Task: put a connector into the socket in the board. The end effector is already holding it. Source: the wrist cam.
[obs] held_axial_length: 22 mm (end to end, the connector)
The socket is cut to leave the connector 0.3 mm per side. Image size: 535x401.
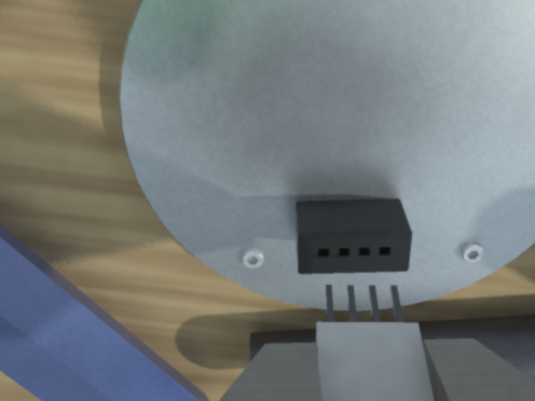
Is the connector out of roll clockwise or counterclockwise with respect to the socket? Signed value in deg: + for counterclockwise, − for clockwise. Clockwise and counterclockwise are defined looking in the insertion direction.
0

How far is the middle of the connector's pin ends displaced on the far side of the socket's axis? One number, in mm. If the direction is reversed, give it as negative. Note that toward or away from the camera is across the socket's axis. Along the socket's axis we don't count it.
1.5

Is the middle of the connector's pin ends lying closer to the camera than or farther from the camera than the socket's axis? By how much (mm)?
1.5 mm farther

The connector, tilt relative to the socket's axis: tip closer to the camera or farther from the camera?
closer

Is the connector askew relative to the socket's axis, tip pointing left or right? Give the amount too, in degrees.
4° right

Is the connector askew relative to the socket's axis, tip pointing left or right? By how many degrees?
4° right

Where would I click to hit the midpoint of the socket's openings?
(354, 252)

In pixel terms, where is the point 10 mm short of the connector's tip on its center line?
(366, 337)

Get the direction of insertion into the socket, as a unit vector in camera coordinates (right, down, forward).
[-0.02, -0.46, 0.89]

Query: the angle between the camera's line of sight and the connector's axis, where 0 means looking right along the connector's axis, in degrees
47

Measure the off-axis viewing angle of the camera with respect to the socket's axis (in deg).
38

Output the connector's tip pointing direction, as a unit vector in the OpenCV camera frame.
[0.02, -0.56, 0.83]

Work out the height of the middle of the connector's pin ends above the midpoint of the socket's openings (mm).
7.2

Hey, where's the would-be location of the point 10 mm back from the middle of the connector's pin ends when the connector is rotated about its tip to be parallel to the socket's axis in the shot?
(370, 331)

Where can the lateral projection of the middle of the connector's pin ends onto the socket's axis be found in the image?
(359, 279)

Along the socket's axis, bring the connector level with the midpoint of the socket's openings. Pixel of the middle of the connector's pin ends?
(355, 259)
